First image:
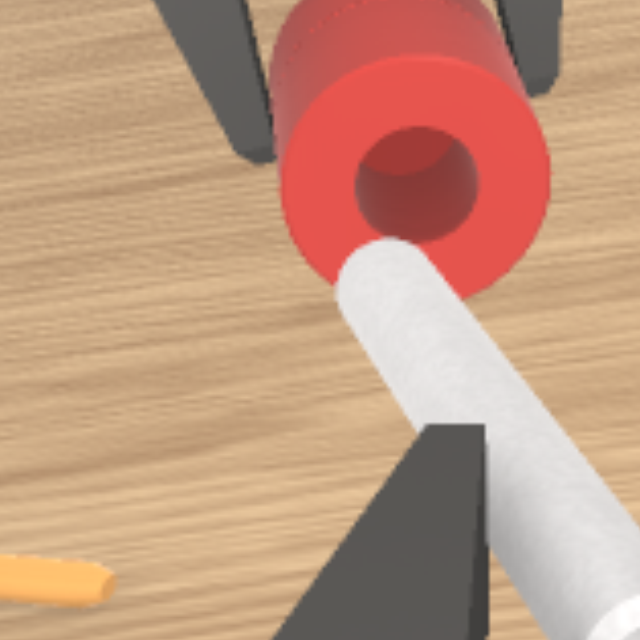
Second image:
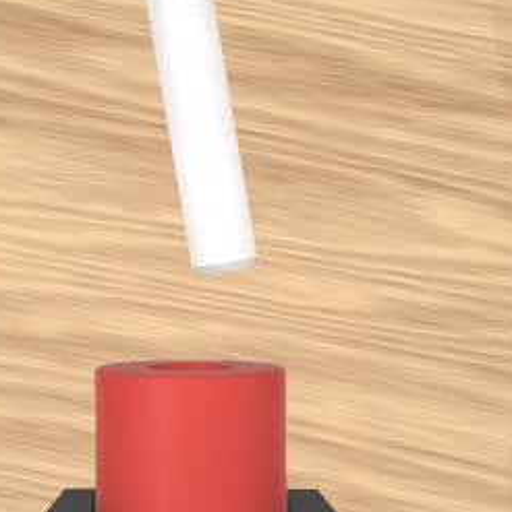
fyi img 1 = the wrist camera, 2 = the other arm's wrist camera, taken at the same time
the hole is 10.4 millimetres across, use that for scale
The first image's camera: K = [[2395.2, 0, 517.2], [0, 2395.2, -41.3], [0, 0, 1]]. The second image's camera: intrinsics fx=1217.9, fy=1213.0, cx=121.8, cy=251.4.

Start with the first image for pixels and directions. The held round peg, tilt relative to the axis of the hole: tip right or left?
left
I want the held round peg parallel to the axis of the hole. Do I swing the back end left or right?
left
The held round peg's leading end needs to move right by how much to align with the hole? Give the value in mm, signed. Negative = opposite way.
4.4
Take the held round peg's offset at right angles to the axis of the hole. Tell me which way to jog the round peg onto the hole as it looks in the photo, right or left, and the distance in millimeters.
Right, 4.4 millimeters
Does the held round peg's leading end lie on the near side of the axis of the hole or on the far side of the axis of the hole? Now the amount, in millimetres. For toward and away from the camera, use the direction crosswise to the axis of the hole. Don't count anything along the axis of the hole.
far side, 2.9 mm
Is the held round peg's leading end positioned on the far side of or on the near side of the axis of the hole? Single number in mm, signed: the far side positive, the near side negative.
2.9
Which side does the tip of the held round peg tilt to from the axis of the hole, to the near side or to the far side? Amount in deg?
far side, 2°
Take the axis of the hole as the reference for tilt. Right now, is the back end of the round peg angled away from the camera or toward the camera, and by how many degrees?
Toward the camera, 2 degrees
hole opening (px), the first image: (417, 185)
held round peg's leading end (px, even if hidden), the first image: (382, 282)
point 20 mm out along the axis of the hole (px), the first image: (440, 280)
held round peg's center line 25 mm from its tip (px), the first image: (463, 397)
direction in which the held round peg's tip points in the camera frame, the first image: [-0.28, -0.19, 0.94]
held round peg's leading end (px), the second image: (226, 270)
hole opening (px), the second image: (189, 366)
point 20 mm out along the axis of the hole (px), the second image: (188, 199)
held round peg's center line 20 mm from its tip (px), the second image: (198, 108)
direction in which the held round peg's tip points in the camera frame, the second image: [0.17, 0.99, 0.02]
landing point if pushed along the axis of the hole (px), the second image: (226, 364)
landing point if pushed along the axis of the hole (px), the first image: (372, 228)
